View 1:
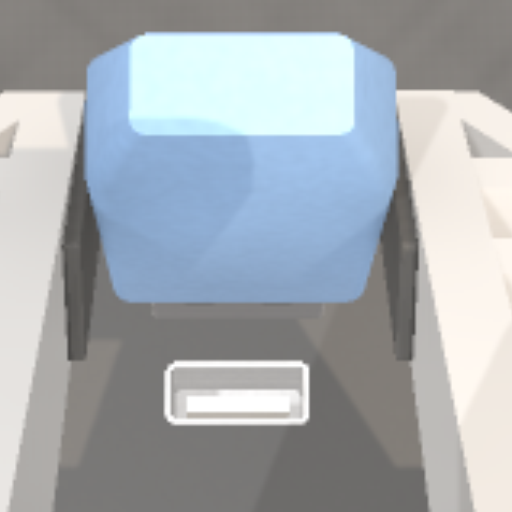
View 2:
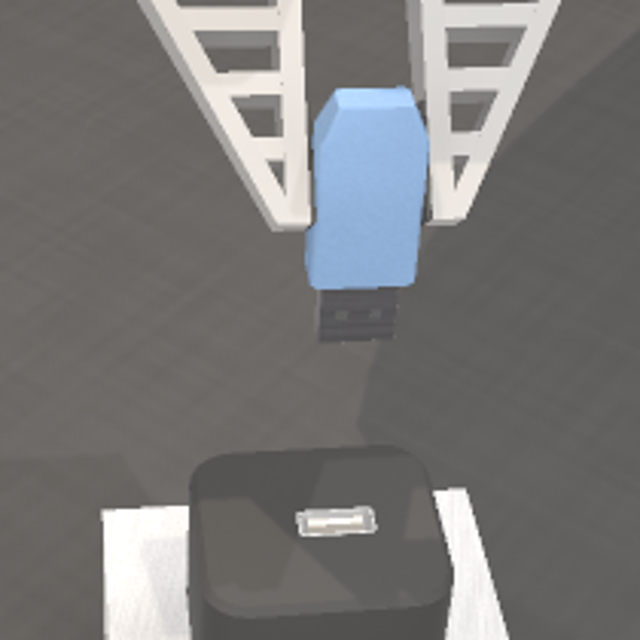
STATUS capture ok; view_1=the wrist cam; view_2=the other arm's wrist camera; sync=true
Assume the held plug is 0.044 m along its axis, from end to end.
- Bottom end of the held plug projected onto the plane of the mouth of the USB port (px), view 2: (336, 522)
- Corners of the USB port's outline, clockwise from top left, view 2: (298, 513), (369, 509), (374, 530), (302, 534)
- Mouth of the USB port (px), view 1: (237, 392)
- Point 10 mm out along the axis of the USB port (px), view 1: (237, 372)
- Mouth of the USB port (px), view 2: (336, 522)
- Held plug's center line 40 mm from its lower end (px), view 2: (372, 121)
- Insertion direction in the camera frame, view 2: [-0.06, 0.83, 0.56]
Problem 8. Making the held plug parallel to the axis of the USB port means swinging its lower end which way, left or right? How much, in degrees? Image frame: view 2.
0 degrees
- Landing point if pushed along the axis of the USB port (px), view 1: (237, 392)
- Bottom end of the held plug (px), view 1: (238, 288)
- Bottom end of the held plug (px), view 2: (354, 333)
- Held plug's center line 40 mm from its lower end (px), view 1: (241, 110)
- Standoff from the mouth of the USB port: 42 mm
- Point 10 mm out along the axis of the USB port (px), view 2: (340, 479)
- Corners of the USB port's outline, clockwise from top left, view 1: (171, 367), (304, 367), (304, 418), (170, 419)
